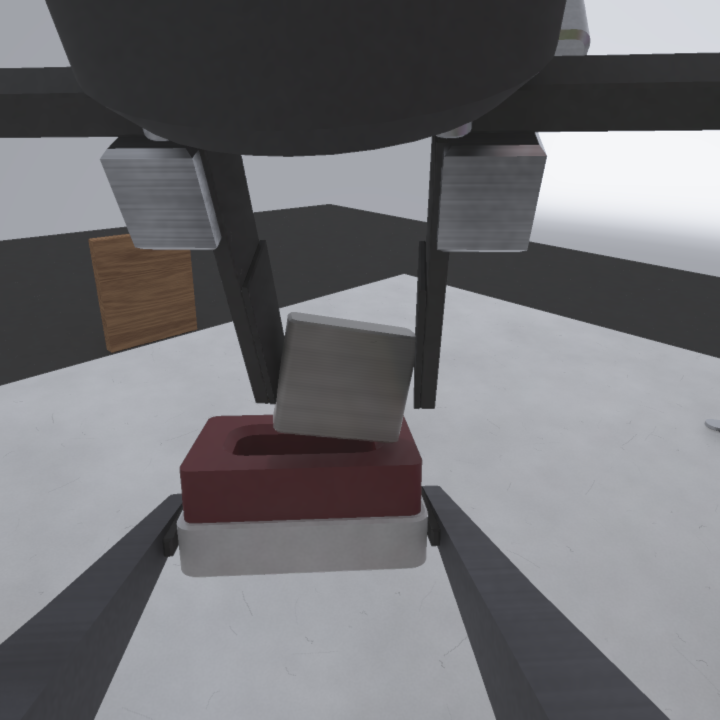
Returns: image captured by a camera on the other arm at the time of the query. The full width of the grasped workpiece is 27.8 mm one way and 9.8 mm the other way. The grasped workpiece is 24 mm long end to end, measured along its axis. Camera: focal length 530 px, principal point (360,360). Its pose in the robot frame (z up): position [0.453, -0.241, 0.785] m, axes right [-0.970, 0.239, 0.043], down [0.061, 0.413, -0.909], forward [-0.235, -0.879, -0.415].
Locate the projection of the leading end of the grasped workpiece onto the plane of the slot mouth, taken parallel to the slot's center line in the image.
(335,445)
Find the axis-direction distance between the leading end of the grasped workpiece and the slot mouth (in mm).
3.7 mm
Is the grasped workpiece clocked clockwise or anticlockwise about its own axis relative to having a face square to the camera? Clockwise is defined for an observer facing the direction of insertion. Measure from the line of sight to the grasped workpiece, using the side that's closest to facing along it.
Anticlockwise
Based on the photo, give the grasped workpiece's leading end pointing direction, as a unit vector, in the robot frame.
[0.17, 0.13, -0.98]
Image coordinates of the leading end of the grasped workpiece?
(335,430)
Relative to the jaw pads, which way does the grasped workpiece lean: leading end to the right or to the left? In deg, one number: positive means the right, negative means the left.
-10
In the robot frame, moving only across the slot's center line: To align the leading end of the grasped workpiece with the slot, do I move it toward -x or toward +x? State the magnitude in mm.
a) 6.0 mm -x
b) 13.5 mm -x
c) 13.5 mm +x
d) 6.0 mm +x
d
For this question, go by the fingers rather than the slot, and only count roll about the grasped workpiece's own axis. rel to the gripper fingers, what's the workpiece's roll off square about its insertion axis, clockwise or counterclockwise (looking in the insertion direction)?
counterclockwise
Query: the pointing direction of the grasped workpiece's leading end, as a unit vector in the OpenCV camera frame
[-0.18, 0.95, 0.25]
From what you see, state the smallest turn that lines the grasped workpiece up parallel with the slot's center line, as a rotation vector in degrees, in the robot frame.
[3, 10, 2]
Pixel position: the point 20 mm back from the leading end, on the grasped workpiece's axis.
(350,344)
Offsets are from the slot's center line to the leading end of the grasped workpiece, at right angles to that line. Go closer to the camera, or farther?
Farther.
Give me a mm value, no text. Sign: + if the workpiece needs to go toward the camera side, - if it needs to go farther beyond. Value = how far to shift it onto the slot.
-5.2
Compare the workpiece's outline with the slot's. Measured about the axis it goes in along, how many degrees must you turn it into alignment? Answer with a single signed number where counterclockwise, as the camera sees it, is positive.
-6 degrees
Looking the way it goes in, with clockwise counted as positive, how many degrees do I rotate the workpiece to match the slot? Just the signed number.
+6
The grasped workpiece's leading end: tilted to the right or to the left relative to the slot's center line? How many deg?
Left, 10 degrees
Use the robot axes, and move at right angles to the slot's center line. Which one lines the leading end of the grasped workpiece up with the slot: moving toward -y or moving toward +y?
-y
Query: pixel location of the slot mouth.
(305,437)
